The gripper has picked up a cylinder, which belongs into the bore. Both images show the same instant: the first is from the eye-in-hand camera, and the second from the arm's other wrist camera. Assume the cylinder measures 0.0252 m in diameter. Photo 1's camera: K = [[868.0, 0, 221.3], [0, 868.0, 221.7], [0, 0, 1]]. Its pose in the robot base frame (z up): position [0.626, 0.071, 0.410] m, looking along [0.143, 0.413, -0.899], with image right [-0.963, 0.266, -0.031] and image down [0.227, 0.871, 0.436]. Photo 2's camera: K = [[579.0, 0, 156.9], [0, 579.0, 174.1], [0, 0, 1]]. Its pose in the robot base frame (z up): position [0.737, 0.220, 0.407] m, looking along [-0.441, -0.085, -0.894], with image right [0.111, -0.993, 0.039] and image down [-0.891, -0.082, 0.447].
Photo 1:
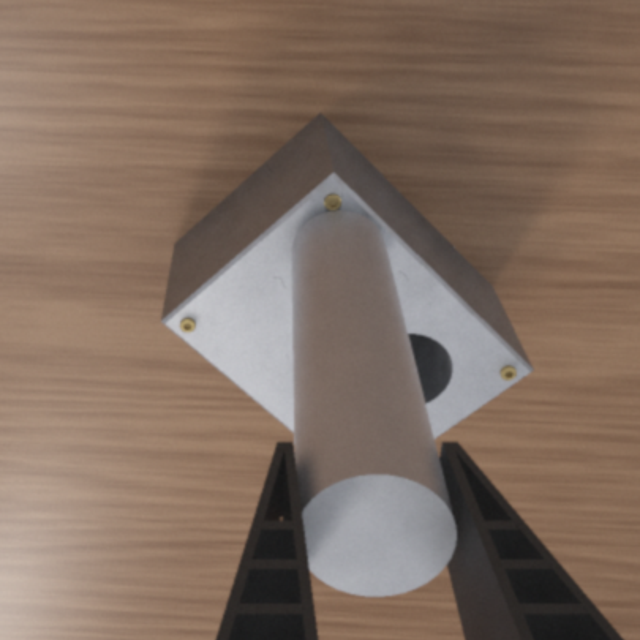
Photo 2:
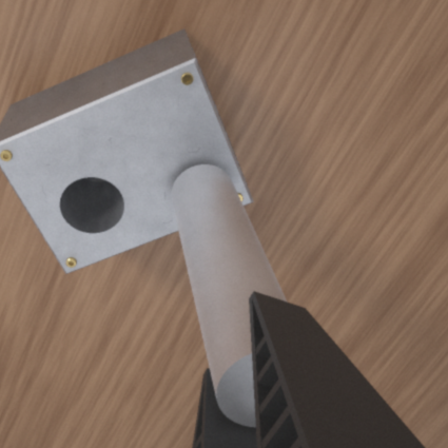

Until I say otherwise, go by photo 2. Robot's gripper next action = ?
Tilt the cylinder's back end 3° to the left, pivoting on its tip. Move the cylinder 44.3 mm to the left and 4.4 mm further from the camera. Then guide it straight in.
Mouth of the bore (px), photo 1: (406, 371)
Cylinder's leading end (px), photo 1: (338, 253)
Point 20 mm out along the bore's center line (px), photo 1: (418, 416)
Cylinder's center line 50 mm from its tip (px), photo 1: (352, 356)
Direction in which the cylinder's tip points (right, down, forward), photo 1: [0.07, -0.41, 0.91]
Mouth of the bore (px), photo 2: (92, 205)
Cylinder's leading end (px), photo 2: (202, 193)
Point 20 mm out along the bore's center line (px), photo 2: (88, 232)
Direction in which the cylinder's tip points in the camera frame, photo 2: [-0.08, -0.43, 0.90]
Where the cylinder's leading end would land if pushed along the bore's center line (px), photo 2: (202, 190)
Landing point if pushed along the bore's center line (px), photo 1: (337, 250)
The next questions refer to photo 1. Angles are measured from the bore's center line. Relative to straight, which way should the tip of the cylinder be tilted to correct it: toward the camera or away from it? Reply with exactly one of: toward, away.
toward
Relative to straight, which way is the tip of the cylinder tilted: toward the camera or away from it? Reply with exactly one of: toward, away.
away
